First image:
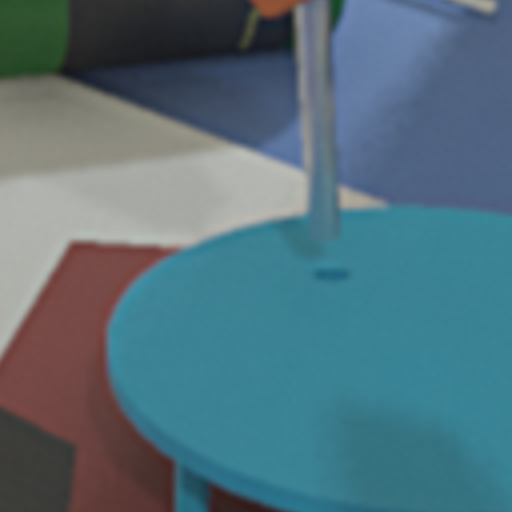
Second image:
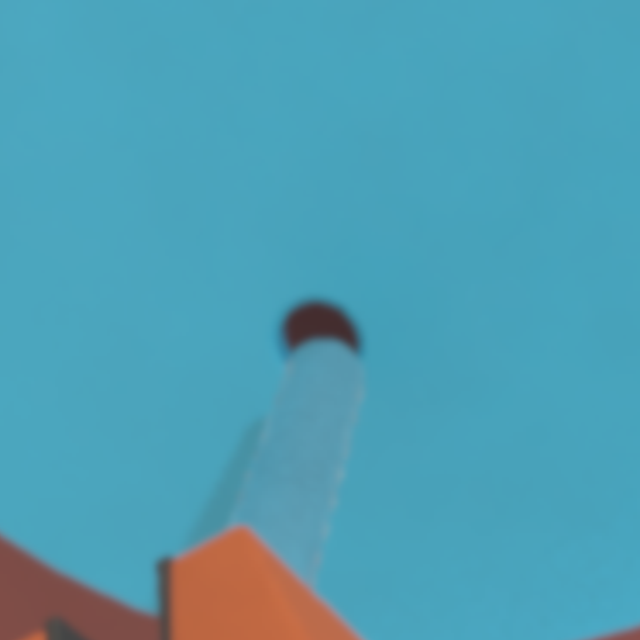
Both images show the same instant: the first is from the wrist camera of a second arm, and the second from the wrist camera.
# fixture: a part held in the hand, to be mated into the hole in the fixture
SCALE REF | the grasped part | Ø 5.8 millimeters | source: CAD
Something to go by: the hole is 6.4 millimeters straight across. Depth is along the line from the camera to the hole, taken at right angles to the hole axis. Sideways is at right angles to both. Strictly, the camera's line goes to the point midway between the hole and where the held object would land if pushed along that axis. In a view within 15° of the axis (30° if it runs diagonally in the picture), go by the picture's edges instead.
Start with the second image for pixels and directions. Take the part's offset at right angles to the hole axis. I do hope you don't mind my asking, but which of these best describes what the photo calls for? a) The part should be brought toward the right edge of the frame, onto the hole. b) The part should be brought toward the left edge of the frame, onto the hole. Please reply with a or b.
b
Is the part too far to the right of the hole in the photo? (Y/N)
Y
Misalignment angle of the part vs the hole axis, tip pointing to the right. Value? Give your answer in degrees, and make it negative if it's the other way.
-4
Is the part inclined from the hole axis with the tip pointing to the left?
Yes
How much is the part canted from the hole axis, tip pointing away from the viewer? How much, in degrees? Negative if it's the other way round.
-3
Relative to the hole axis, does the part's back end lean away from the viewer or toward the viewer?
Away
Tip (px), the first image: (324, 235)
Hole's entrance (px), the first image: (331, 272)
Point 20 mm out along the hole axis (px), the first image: (335, 168)
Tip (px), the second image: (325, 377)
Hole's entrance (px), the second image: (316, 343)
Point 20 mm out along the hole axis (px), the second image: (270, 427)
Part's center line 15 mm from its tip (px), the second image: (299, 462)
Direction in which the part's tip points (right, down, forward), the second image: [0.24, -0.49, 0.84]
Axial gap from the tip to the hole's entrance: 7.7 mm
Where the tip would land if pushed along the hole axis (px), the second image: (340, 348)
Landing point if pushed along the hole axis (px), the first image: (323, 274)
